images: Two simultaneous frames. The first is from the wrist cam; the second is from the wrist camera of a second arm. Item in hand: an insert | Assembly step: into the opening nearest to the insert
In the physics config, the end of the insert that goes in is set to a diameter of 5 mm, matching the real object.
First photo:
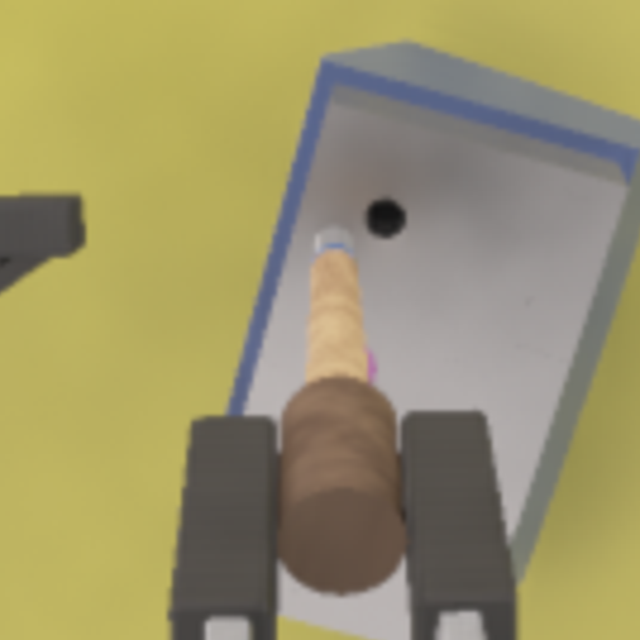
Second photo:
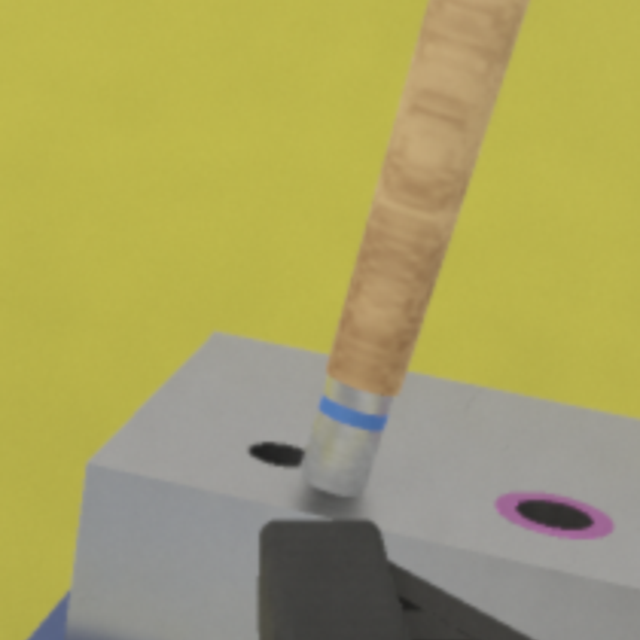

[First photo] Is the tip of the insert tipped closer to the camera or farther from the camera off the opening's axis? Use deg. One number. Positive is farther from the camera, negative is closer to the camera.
-8
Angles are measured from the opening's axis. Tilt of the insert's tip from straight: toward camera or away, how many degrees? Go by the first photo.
Toward, 8°
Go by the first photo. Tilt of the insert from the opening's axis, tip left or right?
left
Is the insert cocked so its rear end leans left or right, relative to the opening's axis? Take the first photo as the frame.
right
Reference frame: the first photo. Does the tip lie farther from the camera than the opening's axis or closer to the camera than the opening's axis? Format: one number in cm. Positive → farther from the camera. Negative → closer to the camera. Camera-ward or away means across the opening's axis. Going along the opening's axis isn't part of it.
+0.4
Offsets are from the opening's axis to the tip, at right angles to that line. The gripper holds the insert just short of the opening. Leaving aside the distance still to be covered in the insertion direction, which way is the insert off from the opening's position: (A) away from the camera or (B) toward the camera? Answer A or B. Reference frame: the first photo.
A
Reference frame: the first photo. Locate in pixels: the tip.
[333, 244]
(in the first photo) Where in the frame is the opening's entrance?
[385, 218]
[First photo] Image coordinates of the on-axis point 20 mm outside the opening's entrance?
[381, 262]
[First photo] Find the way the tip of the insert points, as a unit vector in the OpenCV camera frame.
[-0.01, -0.46, 0.89]
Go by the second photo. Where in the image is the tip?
[331, 484]
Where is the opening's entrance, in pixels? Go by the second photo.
[281, 454]
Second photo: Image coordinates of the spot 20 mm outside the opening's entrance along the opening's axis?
[317, 201]
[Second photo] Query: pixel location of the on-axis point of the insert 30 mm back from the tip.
[450, 93]
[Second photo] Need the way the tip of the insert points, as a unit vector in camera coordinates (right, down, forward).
[-0.28, 0.96, 0.10]
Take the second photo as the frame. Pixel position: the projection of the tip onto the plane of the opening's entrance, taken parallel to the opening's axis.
[330, 491]
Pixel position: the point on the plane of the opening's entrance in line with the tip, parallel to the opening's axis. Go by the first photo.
[334, 243]
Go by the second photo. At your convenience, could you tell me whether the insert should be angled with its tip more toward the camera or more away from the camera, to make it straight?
Away
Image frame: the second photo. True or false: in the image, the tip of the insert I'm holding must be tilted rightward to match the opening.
True
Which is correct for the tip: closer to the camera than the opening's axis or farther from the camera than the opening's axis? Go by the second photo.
closer
